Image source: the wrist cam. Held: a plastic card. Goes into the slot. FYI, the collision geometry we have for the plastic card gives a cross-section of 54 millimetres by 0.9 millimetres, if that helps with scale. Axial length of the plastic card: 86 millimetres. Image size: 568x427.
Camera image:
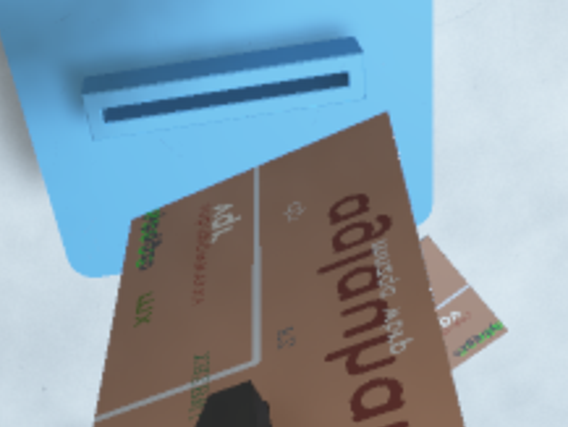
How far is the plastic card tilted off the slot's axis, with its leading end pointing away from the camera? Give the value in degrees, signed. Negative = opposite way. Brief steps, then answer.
If it were straight, the plastic card would be seen about 24° from end-on
It's seen about 28° from end-on
Its tail end leans 28 - 24 = 4° away from the camera, so its leading end points toward the camera
Final answer: -4
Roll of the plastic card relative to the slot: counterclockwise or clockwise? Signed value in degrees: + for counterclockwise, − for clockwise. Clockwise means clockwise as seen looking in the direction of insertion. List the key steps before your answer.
Across its leading end, its midline runs from (138, 218) to (381, 115)
Matched to the slot, that would run from (123, 182) to (389, 154)
So it's rolled about 18° counterclockwise
Final answer: 18
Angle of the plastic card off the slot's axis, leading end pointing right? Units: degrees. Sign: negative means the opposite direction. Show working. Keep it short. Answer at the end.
Leading end at (254, 168)
50 mm back along its center line: (254, 332)
If it were straight, that would be at (284, 308)
The difference has a component of 34.0 px left
At about 6.7 px/mm, that's 34.0 / 6.7 = 5.1 mm
Its tail end leans asin(5.1 / 50) = 6° that way, so its leading end points right
Final answer: 6
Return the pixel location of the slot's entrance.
(226, 97)
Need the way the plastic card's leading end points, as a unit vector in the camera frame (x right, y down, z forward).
[-0.02, -0.70, 0.72]
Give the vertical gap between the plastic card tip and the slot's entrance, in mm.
40.0 mm
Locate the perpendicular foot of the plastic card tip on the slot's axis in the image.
(239, 171)
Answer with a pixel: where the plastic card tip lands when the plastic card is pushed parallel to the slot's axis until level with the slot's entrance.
(239, 95)
